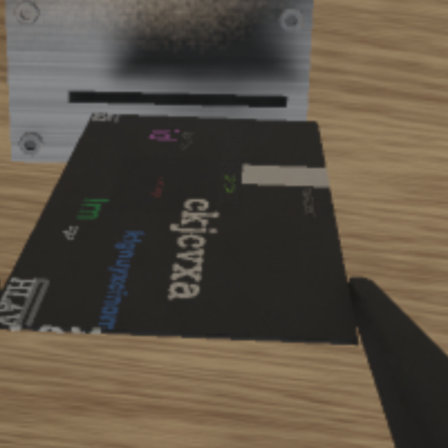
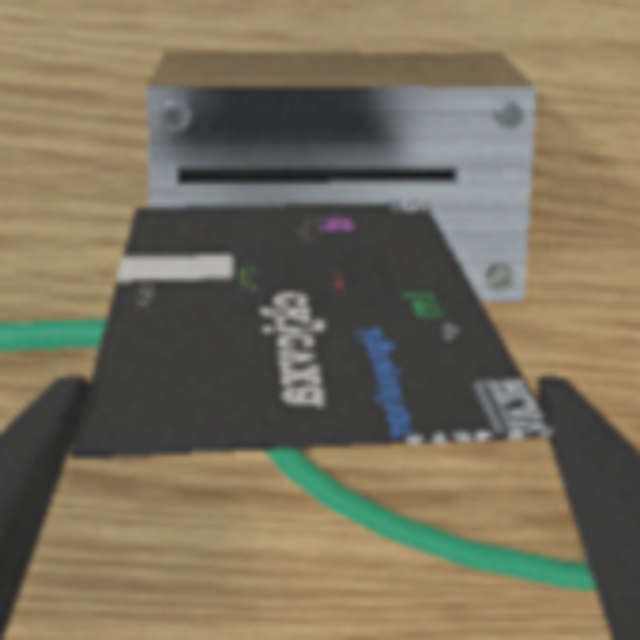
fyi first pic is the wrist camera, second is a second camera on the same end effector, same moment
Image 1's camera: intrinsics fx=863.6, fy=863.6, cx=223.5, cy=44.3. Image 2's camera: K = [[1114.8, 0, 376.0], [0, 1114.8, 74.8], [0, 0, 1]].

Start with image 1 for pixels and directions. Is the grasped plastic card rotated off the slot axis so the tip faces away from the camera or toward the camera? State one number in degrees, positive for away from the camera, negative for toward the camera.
-1

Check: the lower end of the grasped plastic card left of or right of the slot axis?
Right

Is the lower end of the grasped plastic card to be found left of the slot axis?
No

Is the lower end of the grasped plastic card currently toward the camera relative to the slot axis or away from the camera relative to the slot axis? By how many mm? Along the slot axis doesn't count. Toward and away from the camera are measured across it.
Toward, 1.3 mm

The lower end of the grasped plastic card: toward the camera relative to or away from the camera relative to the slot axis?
Toward

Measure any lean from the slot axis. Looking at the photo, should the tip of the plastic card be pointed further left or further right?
It should be pointed further left.
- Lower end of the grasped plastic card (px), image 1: [204, 118]
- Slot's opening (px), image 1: [178, 99]
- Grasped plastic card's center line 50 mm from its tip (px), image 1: [189, 217]
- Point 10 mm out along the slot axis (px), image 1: [176, 112]
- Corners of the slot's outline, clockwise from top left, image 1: [68, 90], [287, 95], [286, 107], [68, 102]
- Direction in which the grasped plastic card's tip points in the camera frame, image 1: [0.04, -0.28, 0.96]
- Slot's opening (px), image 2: [318, 175]
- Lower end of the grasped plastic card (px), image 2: [283, 206]
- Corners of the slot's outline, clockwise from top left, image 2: [176, 168], [457, 167], [456, 183], [176, 184]
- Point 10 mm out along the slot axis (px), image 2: [320, 191]
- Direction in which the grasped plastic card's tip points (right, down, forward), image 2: [-0.13, -0.20, 0.97]
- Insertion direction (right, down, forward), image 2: [-0.09, -0.22, 0.97]
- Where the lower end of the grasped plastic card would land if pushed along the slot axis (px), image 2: [282, 179]
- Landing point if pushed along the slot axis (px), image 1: [205, 97]

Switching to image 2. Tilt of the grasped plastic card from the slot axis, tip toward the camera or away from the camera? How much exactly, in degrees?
Away, 1 degree

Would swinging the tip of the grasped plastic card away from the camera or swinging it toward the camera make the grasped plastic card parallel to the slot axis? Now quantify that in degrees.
Toward, 1 degree

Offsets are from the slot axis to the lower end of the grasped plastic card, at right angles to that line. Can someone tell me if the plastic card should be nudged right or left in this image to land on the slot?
It should be nudged right.

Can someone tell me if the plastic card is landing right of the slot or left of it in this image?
It's landing left of it.
